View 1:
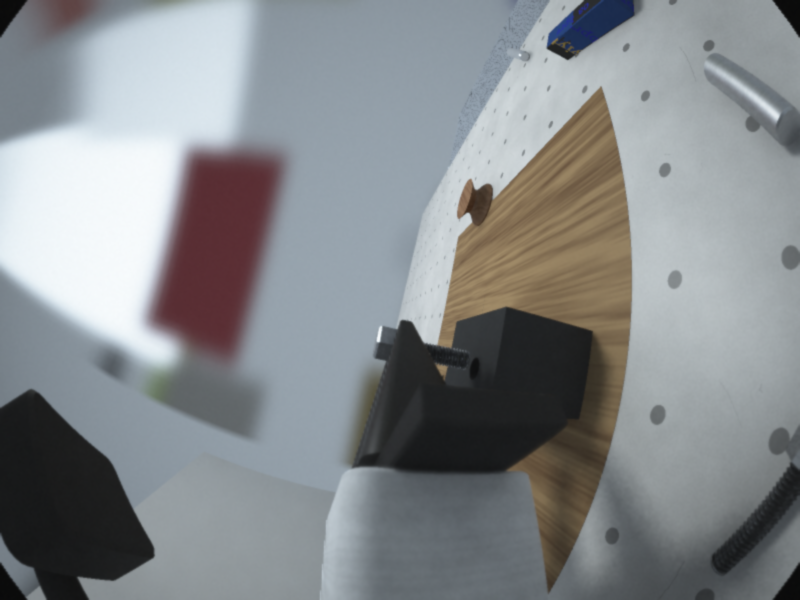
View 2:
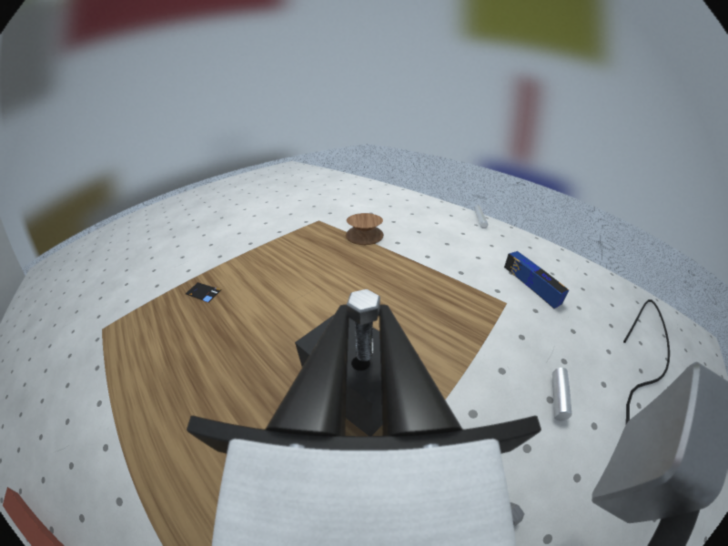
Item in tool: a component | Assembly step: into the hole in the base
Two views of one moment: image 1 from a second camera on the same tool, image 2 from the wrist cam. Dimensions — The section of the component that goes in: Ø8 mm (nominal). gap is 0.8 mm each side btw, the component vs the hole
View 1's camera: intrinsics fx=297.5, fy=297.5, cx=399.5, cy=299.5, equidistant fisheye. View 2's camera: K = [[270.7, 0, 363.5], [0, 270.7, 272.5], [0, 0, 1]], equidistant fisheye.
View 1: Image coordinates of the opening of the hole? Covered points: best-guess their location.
x=474, y=368

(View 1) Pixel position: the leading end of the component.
x=466, y=360

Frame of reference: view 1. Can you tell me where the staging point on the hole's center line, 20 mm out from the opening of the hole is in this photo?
x=427, y=359

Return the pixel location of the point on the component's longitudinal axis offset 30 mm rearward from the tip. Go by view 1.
x=393, y=345

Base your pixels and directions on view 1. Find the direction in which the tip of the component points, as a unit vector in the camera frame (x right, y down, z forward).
[0.97, 0.23, 0.11]

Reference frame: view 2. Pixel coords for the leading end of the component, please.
x=364, y=355

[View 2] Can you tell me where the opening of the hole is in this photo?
x=360, y=363

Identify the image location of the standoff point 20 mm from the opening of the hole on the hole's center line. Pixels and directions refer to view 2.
x=360, y=337

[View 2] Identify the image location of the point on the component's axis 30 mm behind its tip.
x=363, y=311

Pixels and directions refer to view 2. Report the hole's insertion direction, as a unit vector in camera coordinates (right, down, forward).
[0.00, 0.82, 0.57]

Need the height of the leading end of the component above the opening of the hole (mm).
4.1 mm

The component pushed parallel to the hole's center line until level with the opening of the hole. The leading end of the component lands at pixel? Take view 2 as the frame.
x=364, y=360

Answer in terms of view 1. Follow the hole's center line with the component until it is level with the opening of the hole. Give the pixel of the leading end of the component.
x=475, y=362

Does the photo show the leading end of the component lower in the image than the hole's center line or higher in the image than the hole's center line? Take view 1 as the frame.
higher

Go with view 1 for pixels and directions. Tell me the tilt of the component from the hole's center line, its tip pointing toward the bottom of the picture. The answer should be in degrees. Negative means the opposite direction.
-1

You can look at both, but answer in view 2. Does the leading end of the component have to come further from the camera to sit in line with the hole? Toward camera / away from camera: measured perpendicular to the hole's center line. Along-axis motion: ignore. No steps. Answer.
no
